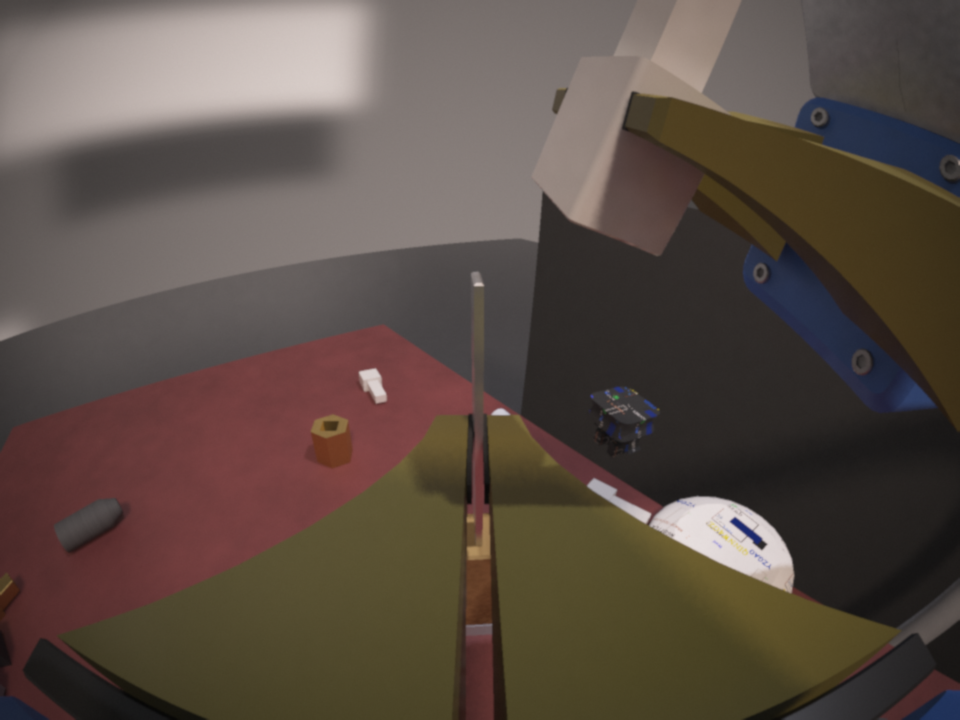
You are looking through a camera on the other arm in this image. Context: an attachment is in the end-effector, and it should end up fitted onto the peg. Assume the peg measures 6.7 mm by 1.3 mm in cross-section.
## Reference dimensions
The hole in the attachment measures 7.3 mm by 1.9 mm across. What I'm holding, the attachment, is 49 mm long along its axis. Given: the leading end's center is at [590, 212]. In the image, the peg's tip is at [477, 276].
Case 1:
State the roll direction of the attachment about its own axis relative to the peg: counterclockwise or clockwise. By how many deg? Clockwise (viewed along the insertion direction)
Counterclockwise, 5°
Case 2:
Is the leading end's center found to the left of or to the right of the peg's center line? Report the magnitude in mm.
Right, 15 mm
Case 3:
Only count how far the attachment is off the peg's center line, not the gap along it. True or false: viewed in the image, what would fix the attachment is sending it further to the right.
False
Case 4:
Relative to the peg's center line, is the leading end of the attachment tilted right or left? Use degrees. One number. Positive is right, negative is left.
-20
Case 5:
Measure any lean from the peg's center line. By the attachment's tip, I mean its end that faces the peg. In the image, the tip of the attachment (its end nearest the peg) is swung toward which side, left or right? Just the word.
left
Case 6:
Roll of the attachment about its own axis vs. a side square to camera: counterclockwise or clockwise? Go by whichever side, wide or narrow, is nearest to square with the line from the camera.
Counterclockwise
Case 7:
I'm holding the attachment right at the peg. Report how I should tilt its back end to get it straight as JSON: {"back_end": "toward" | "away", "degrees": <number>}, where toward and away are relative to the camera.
{"back_end": "away", "degrees": 9}
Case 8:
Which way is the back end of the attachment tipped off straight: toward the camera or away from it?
The back end is tipped toward the camera.
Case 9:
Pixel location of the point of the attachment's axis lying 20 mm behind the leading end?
[653, 76]
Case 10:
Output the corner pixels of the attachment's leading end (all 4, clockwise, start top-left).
[529, 177], [605, 206], [662, 259], [568, 222]
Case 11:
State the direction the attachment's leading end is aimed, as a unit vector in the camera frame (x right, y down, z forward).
[-0.32, 0.75, 0.58]
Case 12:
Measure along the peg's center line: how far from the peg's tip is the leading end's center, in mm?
10 mm
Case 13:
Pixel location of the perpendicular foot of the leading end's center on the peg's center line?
[477, 207]
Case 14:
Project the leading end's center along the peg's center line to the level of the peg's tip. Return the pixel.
[585, 281]
